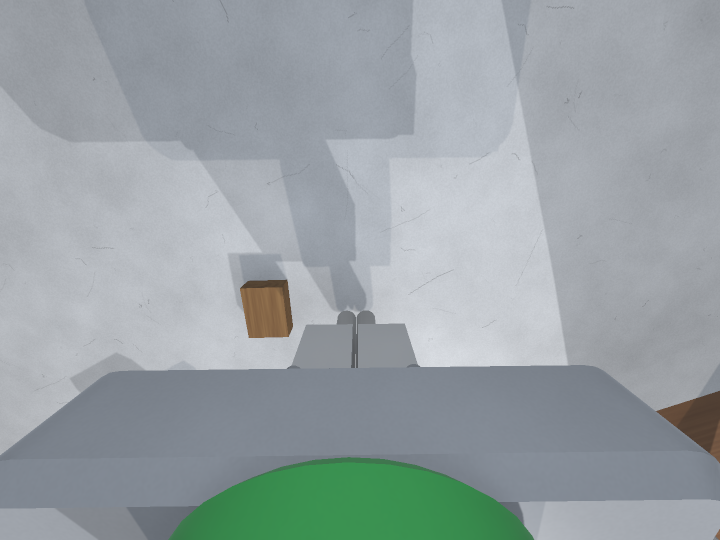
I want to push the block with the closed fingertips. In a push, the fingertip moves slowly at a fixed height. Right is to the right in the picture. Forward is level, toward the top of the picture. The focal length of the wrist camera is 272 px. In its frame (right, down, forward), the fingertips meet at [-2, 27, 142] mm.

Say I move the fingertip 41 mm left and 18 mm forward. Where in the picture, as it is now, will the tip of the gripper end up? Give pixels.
[274, 289]

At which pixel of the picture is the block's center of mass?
[268, 308]

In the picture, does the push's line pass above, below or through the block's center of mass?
Above it

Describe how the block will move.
It slides, and turns counterclockwise by about 45° (seen from above).

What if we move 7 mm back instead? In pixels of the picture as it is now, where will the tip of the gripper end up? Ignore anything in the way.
[356, 333]

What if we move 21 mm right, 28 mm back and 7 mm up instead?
[395, 375]

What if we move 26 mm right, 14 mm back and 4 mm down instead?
[403, 340]

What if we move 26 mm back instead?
[356, 362]

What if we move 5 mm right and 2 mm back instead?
[365, 325]
